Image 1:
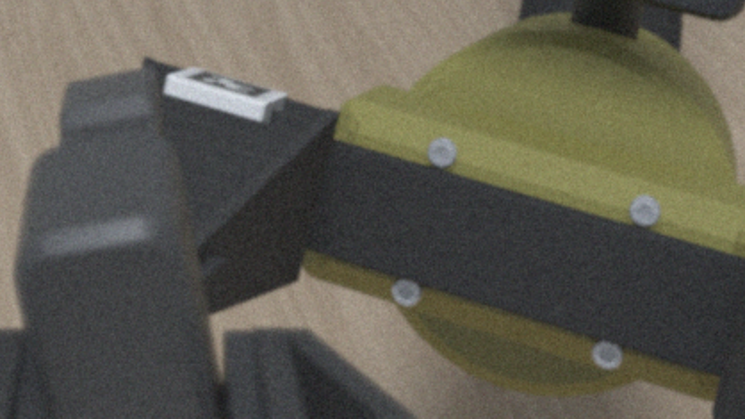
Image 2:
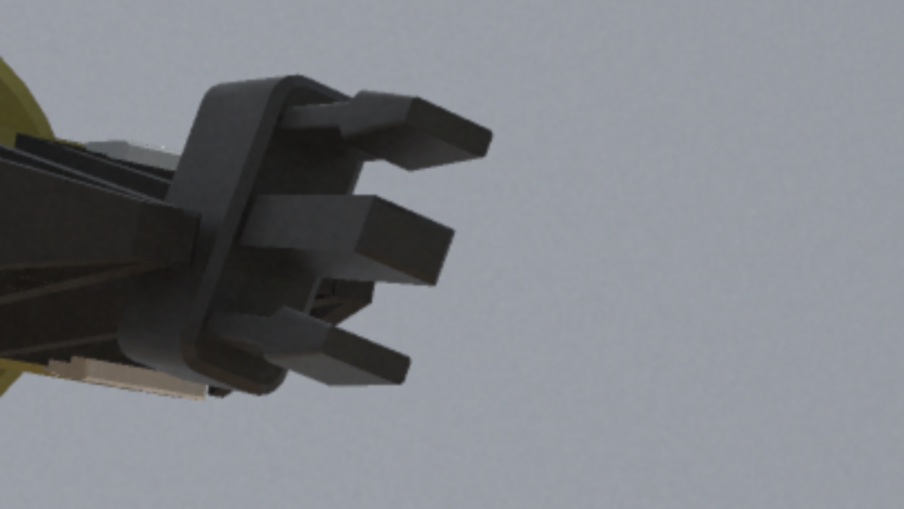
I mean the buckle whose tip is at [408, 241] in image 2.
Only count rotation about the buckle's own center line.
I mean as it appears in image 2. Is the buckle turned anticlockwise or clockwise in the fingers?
Clockwise
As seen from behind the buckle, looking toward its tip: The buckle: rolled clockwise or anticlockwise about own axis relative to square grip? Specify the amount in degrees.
11° anticlockwise
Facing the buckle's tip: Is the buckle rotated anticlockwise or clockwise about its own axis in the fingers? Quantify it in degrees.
11° clockwise
